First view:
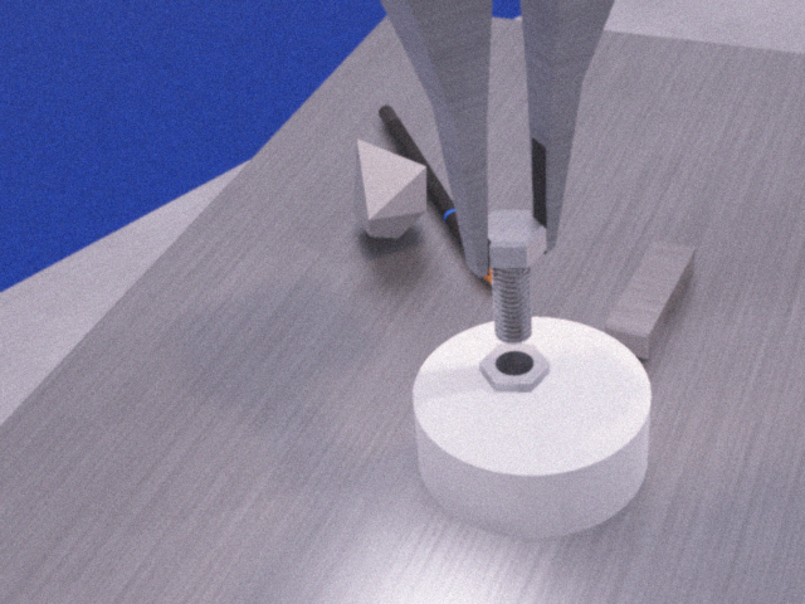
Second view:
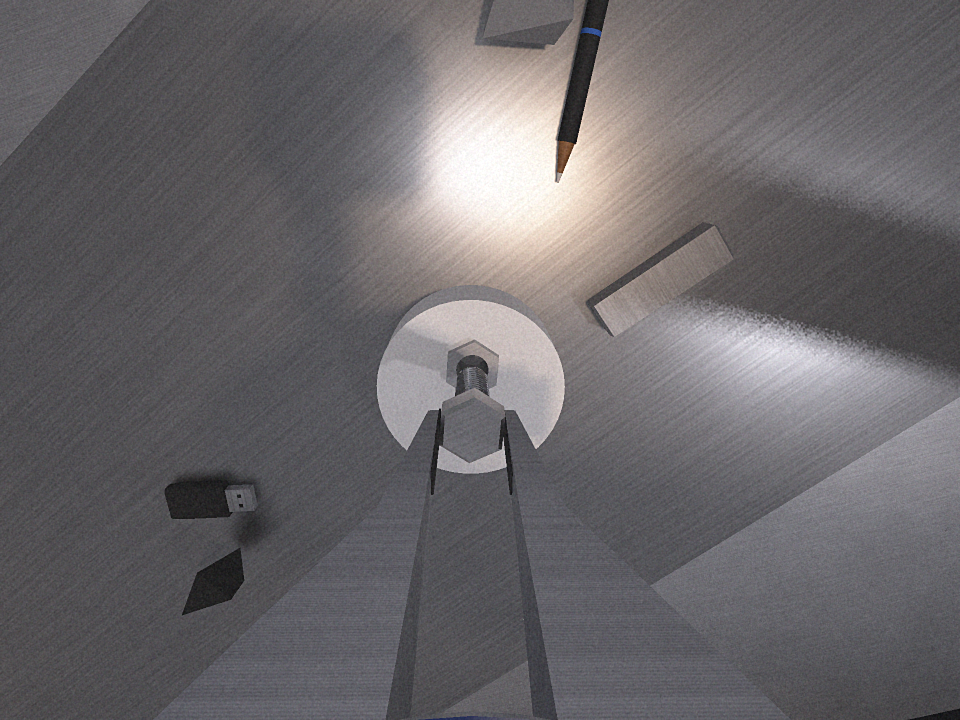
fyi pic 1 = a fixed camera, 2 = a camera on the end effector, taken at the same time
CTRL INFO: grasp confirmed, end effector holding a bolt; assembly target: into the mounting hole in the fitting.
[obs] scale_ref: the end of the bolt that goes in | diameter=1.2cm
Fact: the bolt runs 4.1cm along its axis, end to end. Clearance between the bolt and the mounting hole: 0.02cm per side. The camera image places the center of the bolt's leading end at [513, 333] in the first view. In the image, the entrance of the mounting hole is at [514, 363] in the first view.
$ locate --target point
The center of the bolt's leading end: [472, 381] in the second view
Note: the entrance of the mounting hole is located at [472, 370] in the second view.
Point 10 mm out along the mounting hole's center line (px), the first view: [513, 338]
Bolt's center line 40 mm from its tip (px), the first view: [509, 228]
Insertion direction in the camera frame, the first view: [0.07, 0.79, 0.61]
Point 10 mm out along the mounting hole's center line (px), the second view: [472, 379]
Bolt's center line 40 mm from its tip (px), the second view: [471, 431]
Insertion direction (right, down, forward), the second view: [-0.01, -0.34, 0.94]
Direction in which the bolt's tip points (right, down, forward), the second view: [-0.01, -0.33, 0.94]
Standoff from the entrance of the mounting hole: 11.9 mm
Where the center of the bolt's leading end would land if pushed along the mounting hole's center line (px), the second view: [472, 369]
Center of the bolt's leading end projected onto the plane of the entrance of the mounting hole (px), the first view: [514, 362]
